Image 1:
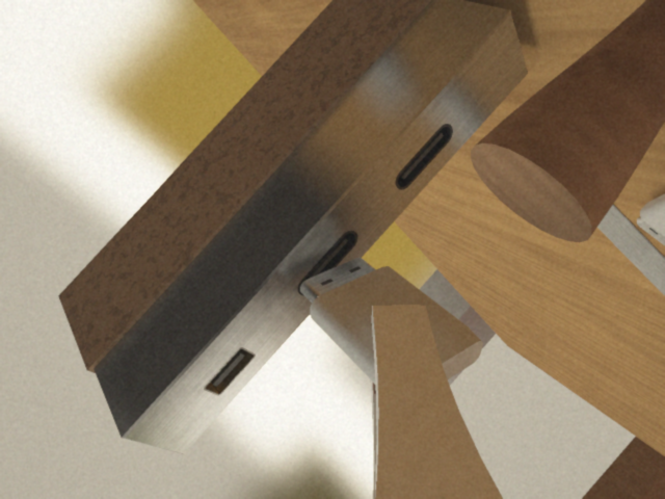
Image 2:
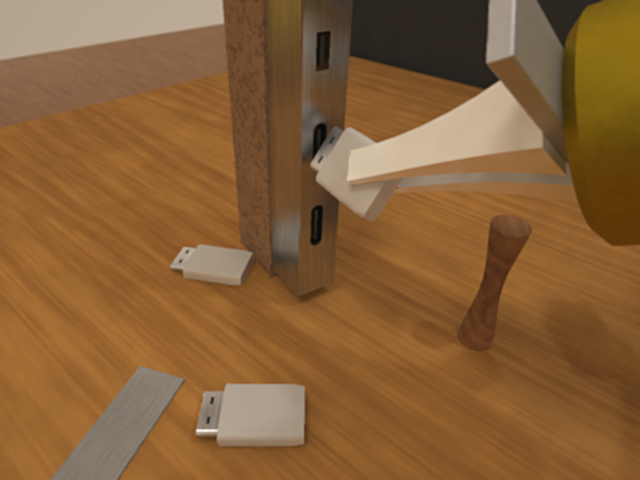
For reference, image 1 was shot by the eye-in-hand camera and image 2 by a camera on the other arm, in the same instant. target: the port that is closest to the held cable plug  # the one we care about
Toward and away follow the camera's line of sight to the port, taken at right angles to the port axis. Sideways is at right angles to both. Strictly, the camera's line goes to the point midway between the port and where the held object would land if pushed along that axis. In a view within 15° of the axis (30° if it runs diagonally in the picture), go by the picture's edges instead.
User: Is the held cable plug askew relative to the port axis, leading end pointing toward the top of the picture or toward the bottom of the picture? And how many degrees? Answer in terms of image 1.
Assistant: 0.7 deg down
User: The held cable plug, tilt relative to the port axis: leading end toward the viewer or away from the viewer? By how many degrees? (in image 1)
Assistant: 0.8 deg toward
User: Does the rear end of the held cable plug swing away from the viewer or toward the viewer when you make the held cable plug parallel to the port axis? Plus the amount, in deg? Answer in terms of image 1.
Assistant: 0.8 deg toward
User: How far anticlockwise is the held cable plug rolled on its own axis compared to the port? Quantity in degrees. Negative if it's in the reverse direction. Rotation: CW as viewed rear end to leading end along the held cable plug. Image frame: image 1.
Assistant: -35.6
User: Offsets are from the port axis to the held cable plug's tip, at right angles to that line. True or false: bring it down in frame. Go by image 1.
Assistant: False
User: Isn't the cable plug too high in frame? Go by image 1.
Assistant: No
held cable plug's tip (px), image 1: (332,274)
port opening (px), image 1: (328,263)
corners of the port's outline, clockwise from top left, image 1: (349,230), (357,239), (307,295), (297,287)
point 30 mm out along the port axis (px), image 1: (387,315)
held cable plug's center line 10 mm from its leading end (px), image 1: (351,291)
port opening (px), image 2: (319,148)
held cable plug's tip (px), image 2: (324,148)
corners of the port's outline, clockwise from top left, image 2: (315,126), (325,123), (323,169), (313,171)
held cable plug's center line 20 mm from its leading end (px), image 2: (347,164)
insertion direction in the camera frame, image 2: [-0.54, -0.50, 0.68]
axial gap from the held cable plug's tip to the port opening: 4.6 mm
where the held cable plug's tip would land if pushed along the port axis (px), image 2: (319,145)
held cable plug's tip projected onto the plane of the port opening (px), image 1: (324,267)
